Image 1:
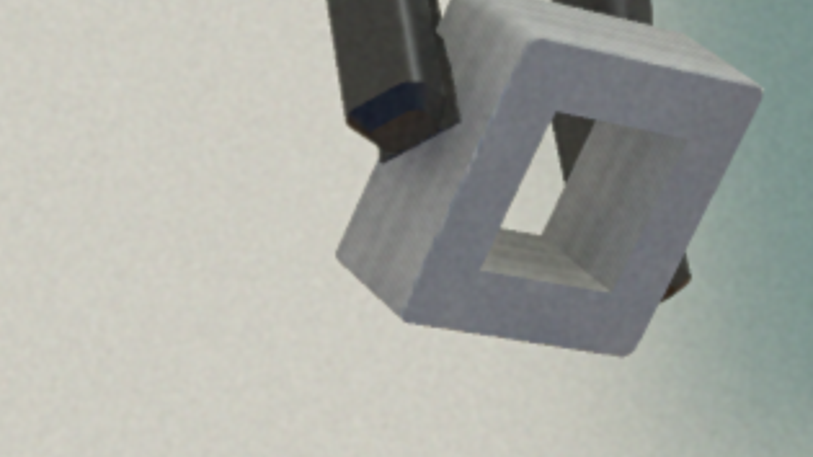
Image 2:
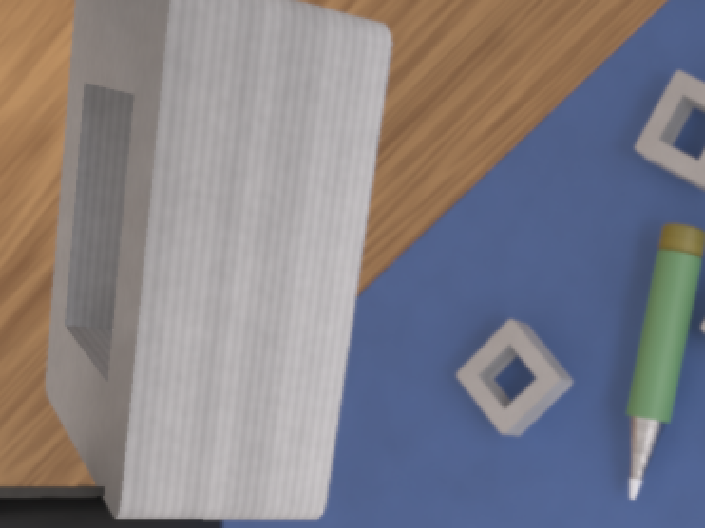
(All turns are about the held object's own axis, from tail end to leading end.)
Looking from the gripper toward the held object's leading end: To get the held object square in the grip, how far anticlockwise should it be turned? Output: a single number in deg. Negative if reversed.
18
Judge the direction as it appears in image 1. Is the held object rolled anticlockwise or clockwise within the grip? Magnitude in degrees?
18 degrees anticlockwise
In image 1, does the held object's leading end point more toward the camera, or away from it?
Toward
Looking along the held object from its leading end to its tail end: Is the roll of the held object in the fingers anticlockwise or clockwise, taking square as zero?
Anticlockwise
